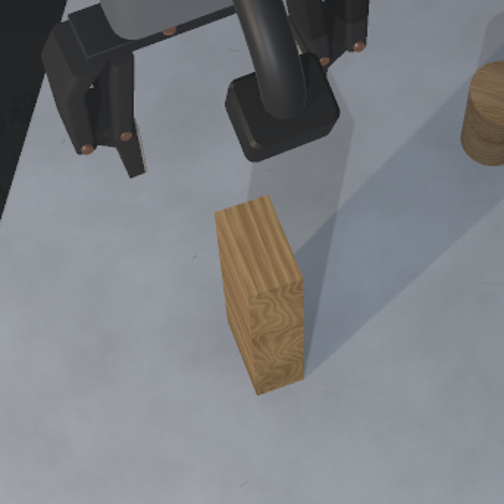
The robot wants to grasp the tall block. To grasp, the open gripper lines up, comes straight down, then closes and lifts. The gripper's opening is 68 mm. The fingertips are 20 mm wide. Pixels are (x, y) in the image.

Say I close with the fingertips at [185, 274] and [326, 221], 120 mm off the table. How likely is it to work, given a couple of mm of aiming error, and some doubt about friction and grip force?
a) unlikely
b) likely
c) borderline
c
